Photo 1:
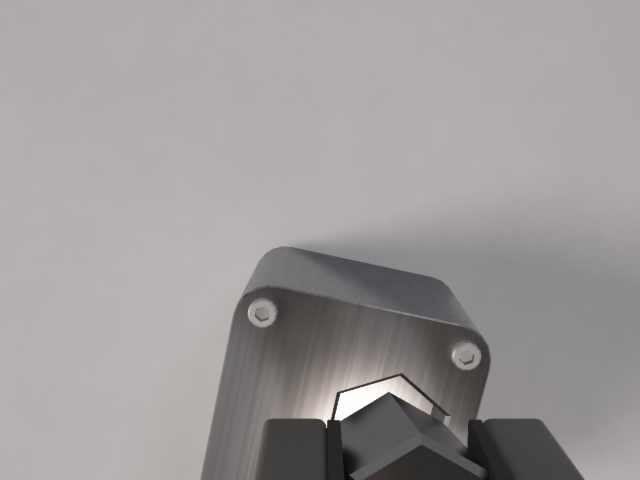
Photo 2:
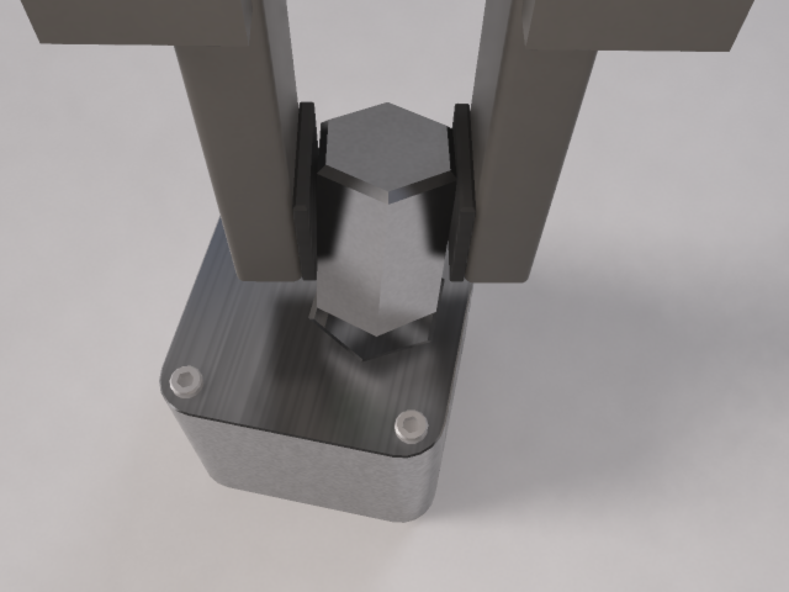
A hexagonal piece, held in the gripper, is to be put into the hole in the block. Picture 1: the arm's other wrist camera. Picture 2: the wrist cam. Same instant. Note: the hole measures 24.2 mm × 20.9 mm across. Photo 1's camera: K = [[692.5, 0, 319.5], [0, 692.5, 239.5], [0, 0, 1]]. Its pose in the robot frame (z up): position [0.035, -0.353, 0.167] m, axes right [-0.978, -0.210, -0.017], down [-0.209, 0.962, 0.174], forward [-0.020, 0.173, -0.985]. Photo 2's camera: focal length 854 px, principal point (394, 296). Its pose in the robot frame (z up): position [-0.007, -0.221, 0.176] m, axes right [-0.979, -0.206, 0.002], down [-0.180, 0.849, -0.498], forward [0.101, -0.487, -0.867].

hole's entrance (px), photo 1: (386, 435)
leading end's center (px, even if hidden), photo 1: (387, 453)
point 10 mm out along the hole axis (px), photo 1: (390, 459)
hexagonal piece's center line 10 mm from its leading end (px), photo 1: (396, 469)
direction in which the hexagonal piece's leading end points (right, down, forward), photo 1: [-0.05, 0.02, 1.00]
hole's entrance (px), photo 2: (377, 298)
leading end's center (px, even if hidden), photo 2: (376, 288)
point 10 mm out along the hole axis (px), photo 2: (376, 269)
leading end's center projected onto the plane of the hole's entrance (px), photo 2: (376, 303)
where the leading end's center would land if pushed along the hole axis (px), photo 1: (385, 439)

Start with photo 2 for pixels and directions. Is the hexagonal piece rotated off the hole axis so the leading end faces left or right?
left

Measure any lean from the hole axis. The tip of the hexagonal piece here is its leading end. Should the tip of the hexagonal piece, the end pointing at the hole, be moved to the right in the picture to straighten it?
Yes

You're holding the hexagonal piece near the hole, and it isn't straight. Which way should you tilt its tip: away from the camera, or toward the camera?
away

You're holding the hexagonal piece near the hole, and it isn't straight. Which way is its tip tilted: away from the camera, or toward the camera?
toward

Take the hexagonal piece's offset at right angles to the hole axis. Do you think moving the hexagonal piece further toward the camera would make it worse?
Yes

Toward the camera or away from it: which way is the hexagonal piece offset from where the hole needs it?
Toward

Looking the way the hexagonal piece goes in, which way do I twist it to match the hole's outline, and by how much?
Clockwise, 12°

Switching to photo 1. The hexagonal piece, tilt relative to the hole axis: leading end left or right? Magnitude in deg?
left, 6°

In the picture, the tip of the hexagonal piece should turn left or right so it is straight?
right
